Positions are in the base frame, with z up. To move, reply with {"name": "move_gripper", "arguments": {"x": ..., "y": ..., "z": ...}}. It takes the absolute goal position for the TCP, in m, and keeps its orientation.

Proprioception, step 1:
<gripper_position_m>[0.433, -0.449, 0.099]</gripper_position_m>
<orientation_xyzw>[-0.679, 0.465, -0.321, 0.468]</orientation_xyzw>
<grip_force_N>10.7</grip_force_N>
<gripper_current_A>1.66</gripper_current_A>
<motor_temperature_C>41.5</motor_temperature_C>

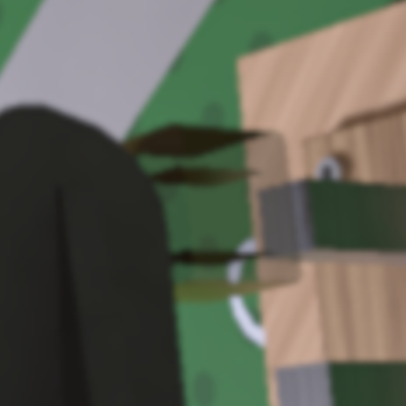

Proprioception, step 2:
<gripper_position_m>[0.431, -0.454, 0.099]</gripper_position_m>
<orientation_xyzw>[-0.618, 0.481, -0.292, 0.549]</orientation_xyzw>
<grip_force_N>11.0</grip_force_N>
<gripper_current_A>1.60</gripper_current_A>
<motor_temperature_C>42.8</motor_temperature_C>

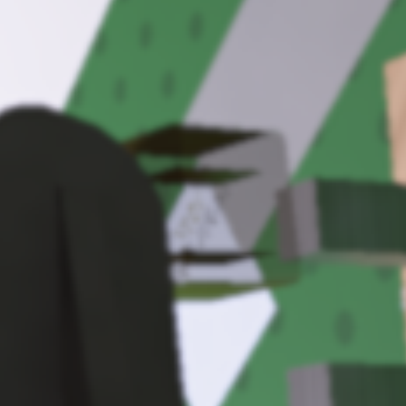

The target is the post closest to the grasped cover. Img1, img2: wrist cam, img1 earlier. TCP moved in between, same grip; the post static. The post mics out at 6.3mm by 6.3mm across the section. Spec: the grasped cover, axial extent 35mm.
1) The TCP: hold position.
{"name": "move_gripper", "arguments": {"x": 0.431, "y": -0.454, "z": 0.099}}
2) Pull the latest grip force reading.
11.0 N
